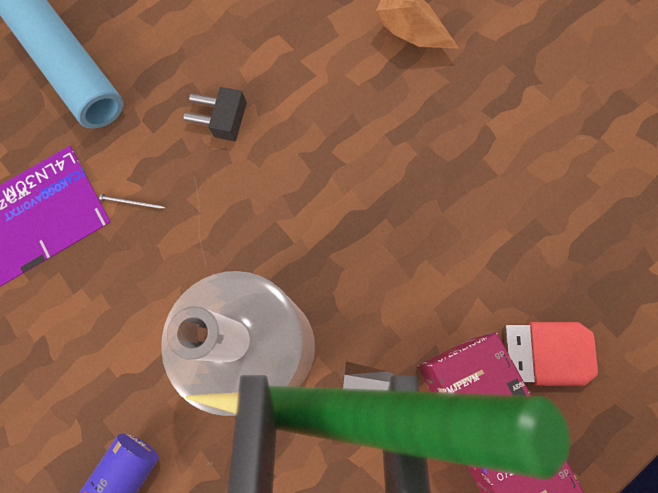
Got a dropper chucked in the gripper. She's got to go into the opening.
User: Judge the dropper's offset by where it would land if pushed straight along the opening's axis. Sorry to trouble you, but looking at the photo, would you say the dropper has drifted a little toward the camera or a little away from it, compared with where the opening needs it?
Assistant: toward
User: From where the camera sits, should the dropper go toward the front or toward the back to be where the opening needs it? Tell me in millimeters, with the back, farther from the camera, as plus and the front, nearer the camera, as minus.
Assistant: +0.8 mm
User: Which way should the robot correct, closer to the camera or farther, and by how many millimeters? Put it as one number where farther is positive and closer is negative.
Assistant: +0.8 mm
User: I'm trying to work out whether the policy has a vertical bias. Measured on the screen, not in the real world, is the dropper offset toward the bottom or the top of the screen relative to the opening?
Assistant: Bottom
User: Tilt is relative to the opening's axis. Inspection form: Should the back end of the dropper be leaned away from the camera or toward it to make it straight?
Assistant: The back end should be leaned 36° away from the camera.
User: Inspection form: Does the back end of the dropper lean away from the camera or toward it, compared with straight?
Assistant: The back end leans 36° toward the camera.
